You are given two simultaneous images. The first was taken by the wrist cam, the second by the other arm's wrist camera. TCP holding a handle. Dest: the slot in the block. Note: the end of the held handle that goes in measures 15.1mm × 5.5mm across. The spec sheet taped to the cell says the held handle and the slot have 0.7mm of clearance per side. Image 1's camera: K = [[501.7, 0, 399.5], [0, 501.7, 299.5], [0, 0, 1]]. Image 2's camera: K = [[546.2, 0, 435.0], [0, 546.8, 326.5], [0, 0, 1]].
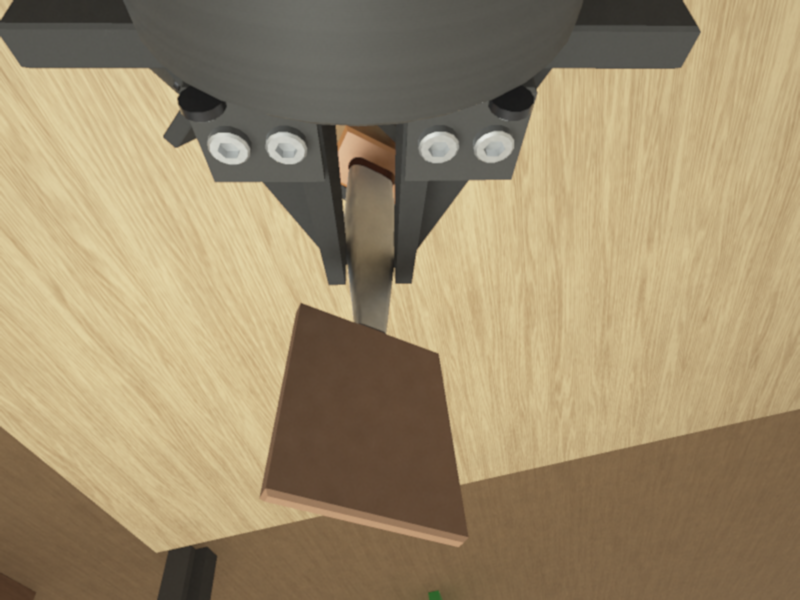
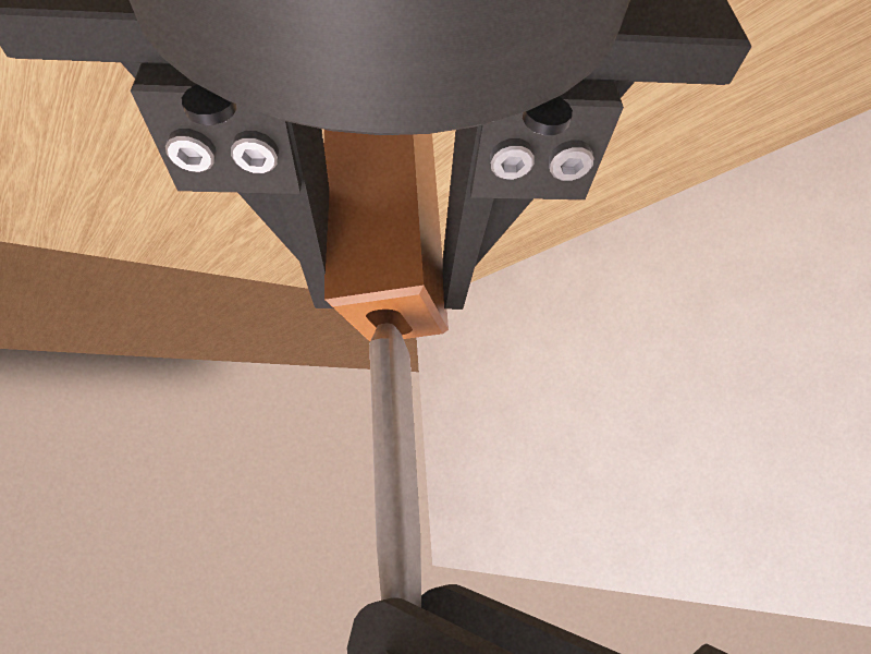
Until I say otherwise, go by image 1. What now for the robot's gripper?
It's lined up and straight, so guide it straight in.

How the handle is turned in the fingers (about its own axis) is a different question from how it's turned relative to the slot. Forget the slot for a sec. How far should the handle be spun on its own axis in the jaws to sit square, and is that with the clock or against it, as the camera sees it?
27 degrees against the clock

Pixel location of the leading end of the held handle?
[370, 174]

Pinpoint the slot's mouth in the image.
[372, 173]

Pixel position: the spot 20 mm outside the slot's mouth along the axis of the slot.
[372, 199]

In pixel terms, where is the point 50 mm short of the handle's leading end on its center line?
[370, 254]

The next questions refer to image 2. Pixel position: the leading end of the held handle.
[389, 330]

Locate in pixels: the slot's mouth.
[390, 323]

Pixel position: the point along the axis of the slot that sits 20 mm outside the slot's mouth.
[394, 421]

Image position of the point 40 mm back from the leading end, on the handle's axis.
[399, 543]

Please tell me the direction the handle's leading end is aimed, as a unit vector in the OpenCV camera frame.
[-0.07, -0.94, 0.33]

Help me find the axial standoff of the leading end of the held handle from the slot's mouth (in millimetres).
2 mm

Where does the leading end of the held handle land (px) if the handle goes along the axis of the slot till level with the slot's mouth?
[389, 322]

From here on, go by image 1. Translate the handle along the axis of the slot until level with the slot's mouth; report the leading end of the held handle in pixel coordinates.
[370, 172]
